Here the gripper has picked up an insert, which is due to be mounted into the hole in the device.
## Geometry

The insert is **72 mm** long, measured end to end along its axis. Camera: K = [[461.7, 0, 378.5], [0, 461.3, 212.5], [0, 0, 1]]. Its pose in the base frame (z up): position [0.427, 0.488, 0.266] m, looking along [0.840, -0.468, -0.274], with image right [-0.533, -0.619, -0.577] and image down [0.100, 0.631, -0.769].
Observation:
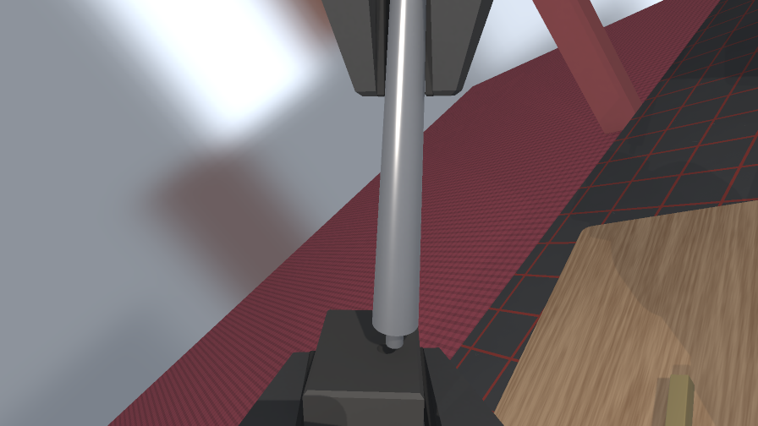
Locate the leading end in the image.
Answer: (394, 343)

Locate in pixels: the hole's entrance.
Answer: (386, 348)

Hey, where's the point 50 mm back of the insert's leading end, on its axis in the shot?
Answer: (404, 95)

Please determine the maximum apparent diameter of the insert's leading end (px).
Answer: 17 px

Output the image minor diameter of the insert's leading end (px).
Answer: 11 px

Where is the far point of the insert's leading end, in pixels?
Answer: (394, 338)

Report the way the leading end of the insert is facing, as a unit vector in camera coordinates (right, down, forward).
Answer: [-0.02, 0.94, 0.35]

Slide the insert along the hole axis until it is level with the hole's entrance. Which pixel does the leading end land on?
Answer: (394, 349)

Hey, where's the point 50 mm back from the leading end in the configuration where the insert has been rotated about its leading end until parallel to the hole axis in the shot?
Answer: (397, 93)

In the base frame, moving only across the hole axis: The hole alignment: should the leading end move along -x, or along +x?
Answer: +x

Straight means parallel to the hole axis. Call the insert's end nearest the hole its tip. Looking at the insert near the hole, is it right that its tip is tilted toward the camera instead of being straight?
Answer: No

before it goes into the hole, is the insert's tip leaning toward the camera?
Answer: no

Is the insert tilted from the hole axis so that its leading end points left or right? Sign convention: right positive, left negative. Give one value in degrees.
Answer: -1.3

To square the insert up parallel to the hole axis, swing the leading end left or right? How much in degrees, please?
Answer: right, 1.3°

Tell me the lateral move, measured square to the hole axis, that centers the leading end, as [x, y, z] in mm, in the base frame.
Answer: [1.3, 0.7, 0.9]

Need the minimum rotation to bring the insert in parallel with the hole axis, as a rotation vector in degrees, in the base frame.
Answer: [1, 3, 2]

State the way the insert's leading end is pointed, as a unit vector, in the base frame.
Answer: [0.40, 0.44, -0.80]
